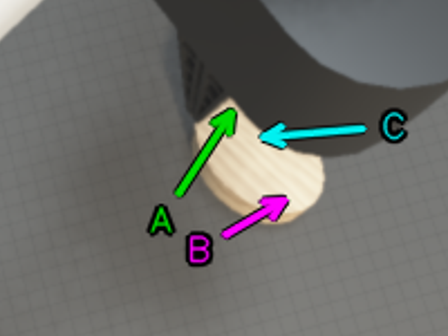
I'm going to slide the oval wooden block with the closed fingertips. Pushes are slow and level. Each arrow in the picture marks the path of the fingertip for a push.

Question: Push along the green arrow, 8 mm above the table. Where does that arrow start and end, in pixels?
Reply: From (179, 193) to (231, 112)

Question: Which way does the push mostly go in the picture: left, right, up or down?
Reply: up

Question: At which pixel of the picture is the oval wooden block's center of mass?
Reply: (254, 159)

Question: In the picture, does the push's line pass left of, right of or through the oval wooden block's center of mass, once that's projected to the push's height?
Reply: Left of it

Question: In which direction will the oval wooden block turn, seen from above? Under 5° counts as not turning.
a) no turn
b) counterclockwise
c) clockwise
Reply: c
